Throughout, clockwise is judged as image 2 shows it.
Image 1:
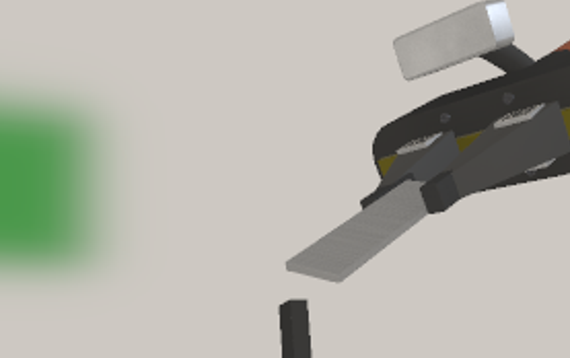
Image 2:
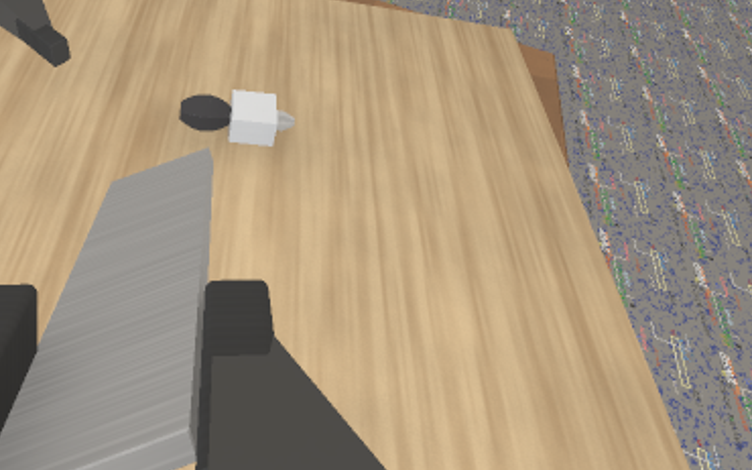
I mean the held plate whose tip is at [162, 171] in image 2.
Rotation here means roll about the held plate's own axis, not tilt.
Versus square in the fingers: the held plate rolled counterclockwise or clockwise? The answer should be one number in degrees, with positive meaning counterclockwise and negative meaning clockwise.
18
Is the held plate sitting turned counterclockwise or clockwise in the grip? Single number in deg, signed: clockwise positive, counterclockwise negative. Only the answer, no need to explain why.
-18
